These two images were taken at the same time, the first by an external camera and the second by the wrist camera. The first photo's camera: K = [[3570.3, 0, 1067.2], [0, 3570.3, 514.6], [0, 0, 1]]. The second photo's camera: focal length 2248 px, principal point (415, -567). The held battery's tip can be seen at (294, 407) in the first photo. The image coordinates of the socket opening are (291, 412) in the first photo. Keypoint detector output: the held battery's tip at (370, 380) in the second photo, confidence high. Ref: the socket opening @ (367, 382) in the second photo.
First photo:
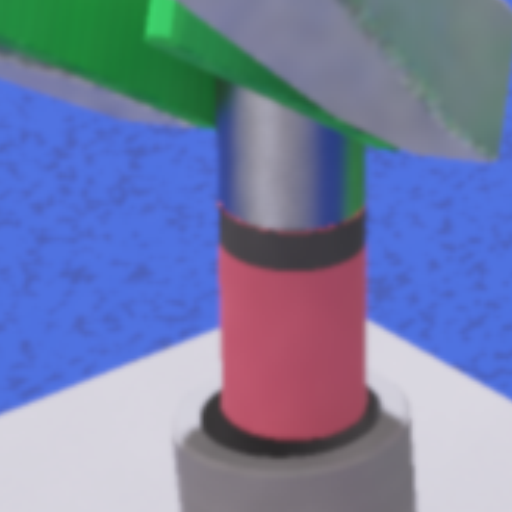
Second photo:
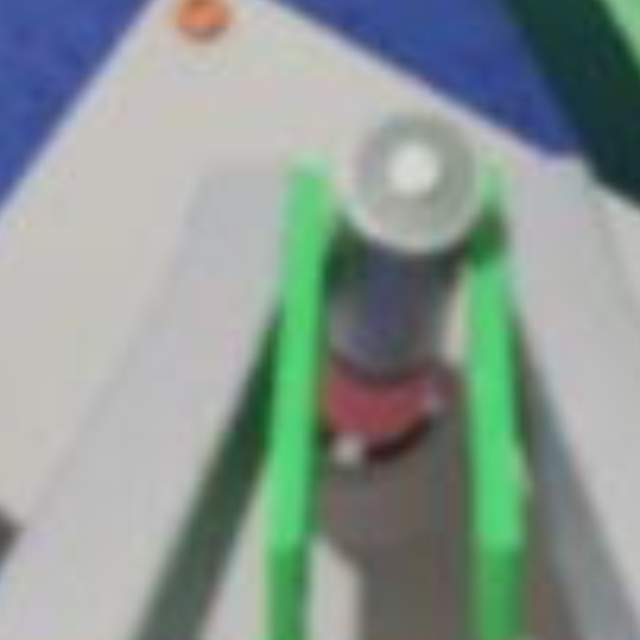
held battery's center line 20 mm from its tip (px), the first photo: (292, 166)
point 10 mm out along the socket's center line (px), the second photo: (368, 343)
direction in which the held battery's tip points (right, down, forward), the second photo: [-0.08, 0.65, 0.75]
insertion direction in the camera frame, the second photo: [-0.02, 0.64, 0.77]
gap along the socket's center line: 0 mm
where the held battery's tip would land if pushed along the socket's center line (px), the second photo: (370, 381)
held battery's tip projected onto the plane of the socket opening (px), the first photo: (294, 412)
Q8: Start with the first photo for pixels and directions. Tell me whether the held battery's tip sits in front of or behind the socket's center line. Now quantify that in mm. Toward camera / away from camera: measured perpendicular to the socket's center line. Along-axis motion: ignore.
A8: 0 mm
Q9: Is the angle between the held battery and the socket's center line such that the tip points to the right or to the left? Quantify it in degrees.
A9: left, 4°
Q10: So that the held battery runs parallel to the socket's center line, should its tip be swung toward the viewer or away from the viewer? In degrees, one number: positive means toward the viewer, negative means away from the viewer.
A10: 1
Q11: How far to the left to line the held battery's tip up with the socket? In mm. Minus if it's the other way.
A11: 0
